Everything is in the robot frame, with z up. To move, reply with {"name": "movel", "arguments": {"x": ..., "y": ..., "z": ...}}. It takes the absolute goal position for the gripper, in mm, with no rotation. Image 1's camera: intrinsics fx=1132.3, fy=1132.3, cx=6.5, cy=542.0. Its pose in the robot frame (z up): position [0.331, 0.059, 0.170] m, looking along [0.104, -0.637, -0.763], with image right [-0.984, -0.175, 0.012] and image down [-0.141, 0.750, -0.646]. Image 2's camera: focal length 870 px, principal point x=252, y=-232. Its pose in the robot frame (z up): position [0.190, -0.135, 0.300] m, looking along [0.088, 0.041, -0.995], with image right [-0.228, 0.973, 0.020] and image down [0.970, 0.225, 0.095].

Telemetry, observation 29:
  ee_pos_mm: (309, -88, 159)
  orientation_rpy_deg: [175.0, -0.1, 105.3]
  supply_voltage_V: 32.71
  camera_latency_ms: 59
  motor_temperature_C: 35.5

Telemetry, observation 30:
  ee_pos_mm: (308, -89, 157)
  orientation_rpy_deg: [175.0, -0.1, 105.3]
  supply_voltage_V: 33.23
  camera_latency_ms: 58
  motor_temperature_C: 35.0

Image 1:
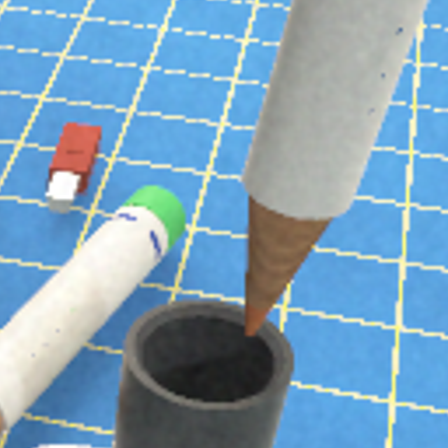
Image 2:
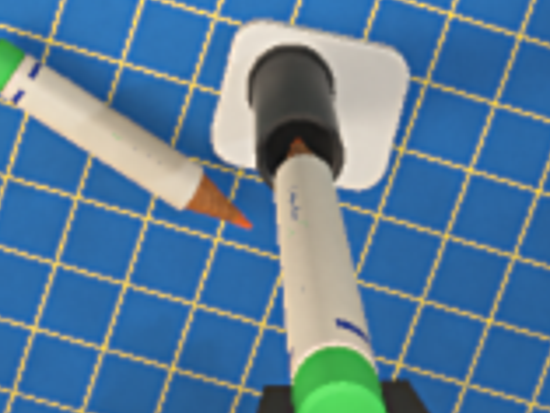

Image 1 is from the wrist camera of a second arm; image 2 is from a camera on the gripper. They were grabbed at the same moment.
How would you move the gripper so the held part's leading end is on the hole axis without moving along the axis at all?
{"name": "movel", "arguments": {"x": 314, "y": -87, "z": 157}}

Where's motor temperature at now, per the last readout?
35.0 C
